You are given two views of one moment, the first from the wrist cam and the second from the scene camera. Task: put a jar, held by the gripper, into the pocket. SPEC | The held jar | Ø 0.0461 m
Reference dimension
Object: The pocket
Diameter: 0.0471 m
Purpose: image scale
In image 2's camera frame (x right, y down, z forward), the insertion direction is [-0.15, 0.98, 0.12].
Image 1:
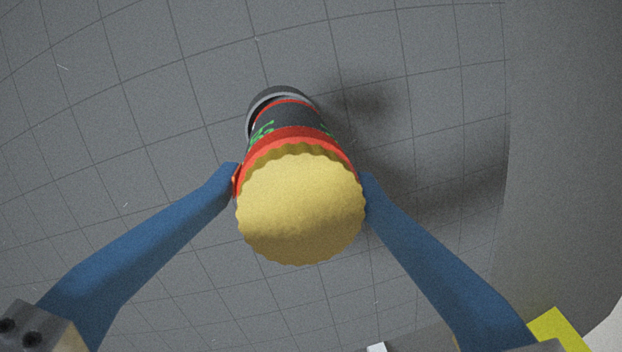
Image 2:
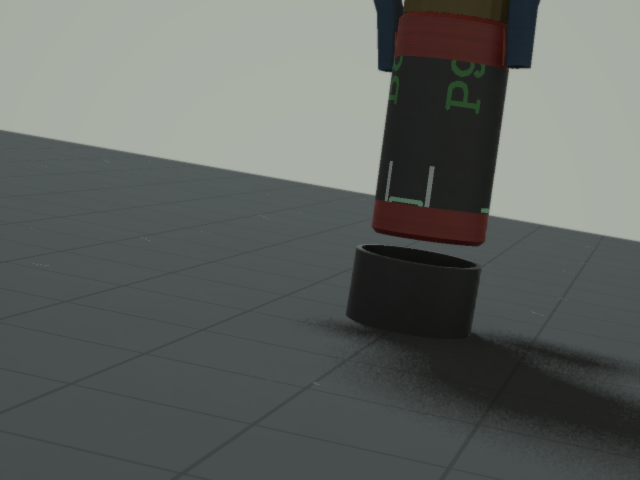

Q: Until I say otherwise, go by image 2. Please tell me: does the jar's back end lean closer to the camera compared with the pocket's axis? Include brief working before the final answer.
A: If it were straight, the jar would be seen about 84° from end-on
It's seen about 87° from end-on
Its back end leans 87 - 84 = 3° farther from the camera, so its leading end points closer to the camera
=> No
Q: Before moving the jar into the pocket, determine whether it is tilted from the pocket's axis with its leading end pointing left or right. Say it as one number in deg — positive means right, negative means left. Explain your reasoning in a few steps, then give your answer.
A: Leading end at (427, 238)
50 mm back along its center line: (444, 115)
If it were straight, that would be at (447, 115)
The difference has a component of 3.5 px left
At about 2.51 px/mm, that's 3.5 / 2.51 = 1.4 mm
Its back end leans asin(1.4 / 50) = 2° that way, so its leading end points right
=> +2
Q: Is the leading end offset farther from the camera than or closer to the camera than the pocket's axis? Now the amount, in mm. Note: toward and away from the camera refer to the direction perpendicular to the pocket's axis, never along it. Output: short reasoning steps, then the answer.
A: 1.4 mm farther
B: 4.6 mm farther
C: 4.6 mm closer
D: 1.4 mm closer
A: Image 2: leading end at (427, 238), pocket at (419, 256)
Image 1: leading end at (288, 134), pocket at (283, 130)
Let g be the gap along the axis, d the offset away from image 2's camera, and s the offset to the right in image 2
s ≈ 2.2 mm
In image 2 it looks 7.4 mm out along the axis: 0.99 g + 0.12 d = 7.4
In image 1 it looks 3.2 mm out along the axis: 0.3 g - 0.94 d - 0.17 s = 3.2
Solving: g = 7.6 mm, d = -1.4 mm
=> D
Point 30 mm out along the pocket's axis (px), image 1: (287, 145)
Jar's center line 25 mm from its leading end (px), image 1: (290, 146)
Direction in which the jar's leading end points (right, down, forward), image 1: [-0.10, -0.40, 0.91]
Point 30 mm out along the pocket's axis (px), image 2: (431, 182)
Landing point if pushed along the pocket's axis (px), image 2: (424, 257)
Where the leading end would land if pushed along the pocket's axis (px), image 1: (287, 130)
